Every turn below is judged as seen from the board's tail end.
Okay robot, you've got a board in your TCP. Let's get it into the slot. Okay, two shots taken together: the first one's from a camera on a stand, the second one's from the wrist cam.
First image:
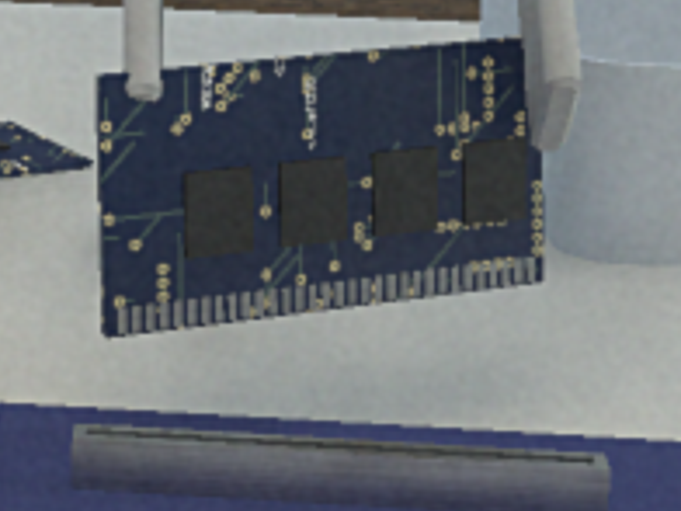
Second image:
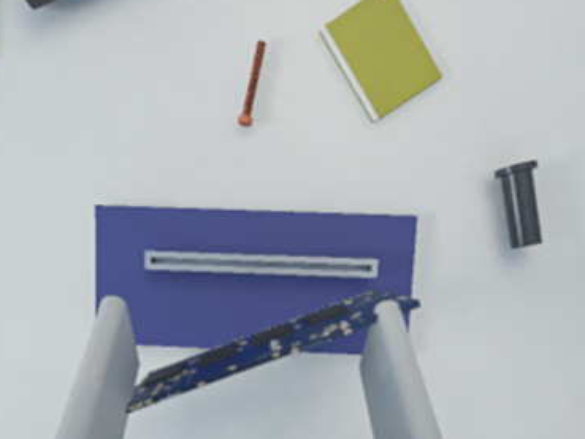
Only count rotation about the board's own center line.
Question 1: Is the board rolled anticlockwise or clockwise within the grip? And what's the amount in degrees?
anticlockwise, 21°
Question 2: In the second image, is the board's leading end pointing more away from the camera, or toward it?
away
